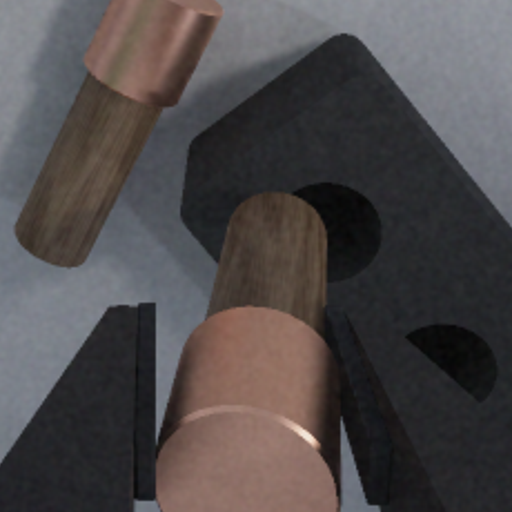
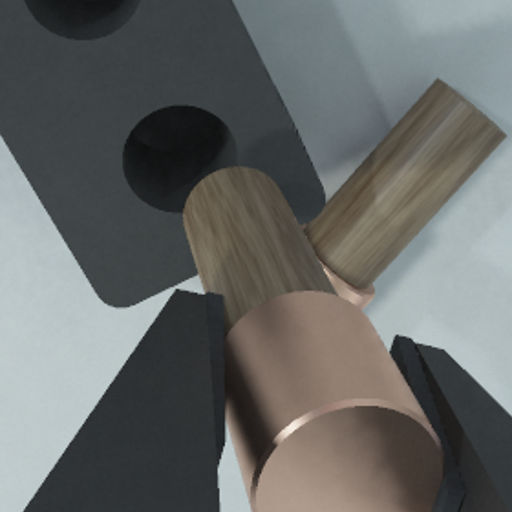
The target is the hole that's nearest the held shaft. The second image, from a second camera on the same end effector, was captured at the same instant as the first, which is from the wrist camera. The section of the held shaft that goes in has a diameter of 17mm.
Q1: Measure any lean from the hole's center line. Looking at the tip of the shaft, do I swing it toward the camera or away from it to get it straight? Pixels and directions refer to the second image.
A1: Away
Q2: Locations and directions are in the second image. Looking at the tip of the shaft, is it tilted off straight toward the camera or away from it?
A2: Toward
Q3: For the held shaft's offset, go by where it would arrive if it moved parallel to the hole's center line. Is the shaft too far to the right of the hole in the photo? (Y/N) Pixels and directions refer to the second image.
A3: Y
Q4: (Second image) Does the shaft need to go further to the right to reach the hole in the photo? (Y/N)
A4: N
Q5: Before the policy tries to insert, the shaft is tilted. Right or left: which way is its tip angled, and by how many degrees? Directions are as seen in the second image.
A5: Left, 5 degrees
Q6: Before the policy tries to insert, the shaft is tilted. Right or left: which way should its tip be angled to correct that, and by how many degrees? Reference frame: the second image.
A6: Right, 5 degrees
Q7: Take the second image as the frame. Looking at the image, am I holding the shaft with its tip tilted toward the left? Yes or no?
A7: Yes
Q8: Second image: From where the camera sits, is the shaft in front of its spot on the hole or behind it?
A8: behind
